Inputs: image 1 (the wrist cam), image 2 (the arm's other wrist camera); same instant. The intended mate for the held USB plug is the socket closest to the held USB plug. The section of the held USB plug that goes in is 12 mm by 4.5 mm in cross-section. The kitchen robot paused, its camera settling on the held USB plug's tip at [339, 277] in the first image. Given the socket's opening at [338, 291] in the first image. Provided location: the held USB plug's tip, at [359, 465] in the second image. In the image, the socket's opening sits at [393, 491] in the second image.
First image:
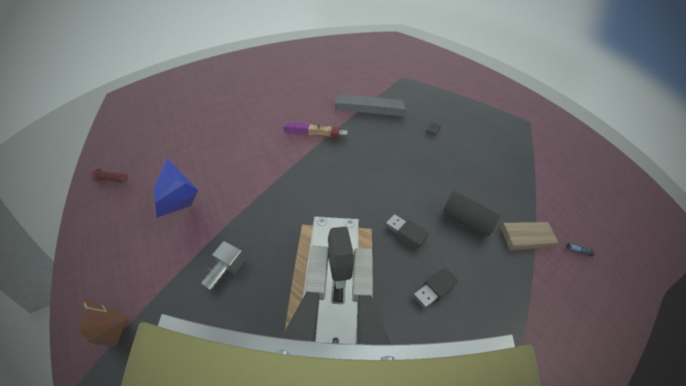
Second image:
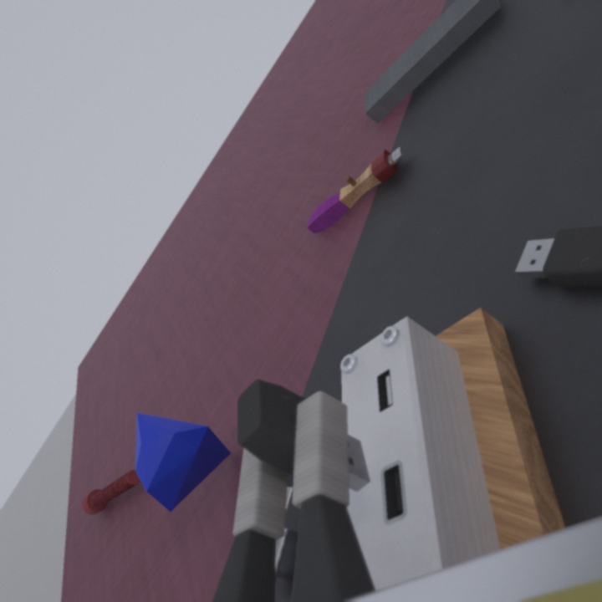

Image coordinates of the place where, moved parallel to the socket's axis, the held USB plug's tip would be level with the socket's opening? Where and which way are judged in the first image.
[338, 287]
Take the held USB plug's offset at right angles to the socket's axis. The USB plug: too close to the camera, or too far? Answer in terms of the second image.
Too far
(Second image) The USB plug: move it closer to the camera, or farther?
Closer
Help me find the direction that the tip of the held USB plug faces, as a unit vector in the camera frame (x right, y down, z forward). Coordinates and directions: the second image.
[0.76, 0.49, 0.43]
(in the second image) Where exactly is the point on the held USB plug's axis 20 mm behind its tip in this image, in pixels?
[293, 432]
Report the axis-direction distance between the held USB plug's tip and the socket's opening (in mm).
11.1
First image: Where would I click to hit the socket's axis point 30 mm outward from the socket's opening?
[340, 262]
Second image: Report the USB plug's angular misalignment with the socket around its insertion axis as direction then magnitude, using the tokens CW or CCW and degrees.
CCW 12.3
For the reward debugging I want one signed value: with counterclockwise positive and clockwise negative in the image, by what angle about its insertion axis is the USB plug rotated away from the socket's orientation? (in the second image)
12.3°
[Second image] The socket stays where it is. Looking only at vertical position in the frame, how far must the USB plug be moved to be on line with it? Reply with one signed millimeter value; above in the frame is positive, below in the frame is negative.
-1.9 mm
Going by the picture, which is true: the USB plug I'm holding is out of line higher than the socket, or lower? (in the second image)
higher
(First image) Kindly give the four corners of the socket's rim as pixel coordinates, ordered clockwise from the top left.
[334, 280], [343, 281], [342, 302], [332, 302]
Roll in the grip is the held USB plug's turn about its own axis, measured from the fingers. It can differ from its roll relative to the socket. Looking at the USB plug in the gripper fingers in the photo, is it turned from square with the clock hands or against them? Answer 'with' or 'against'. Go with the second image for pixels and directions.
against
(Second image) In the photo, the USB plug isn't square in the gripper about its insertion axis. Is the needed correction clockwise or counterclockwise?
Clockwise
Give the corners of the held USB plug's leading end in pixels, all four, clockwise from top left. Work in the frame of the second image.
[348, 451], [361, 440], [371, 482], [357, 492]
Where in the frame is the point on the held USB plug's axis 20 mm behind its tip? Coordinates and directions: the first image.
[340, 256]
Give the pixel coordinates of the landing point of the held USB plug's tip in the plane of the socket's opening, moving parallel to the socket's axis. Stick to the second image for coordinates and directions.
[392, 482]
